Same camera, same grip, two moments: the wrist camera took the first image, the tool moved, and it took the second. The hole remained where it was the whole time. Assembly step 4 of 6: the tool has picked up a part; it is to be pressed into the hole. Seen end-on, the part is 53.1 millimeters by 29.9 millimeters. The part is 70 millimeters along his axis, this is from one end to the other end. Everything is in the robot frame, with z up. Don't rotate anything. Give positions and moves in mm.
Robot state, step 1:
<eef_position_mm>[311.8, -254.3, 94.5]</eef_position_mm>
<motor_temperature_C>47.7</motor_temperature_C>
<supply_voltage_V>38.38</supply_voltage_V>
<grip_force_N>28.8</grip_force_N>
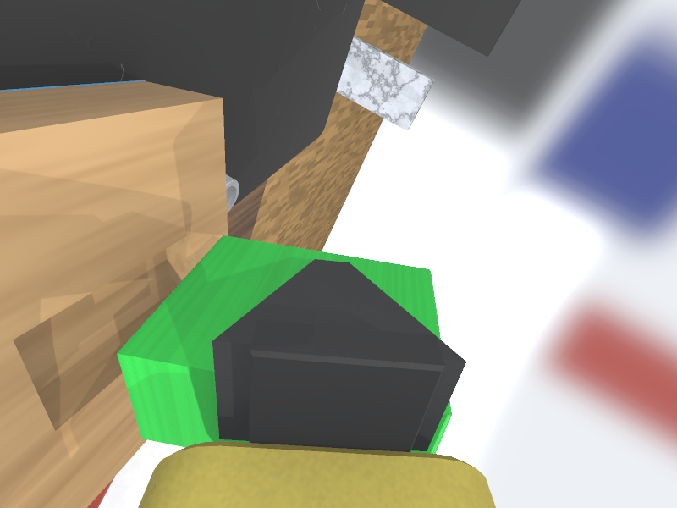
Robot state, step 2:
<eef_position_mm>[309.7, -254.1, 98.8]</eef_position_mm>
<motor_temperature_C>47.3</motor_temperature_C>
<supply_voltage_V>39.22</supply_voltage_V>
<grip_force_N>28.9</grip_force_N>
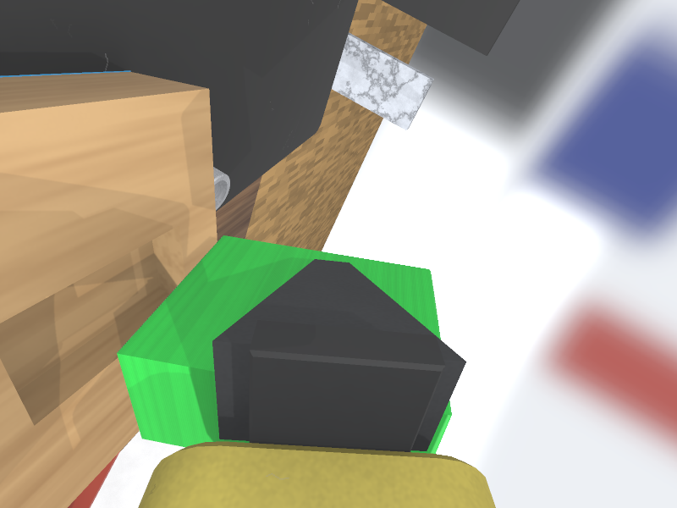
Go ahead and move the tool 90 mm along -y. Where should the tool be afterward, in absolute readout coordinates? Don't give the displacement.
[309.7, -344.1, 98.8]
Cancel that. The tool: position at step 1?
[311.8, -254.3, 94.5]
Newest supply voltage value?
39.22 V
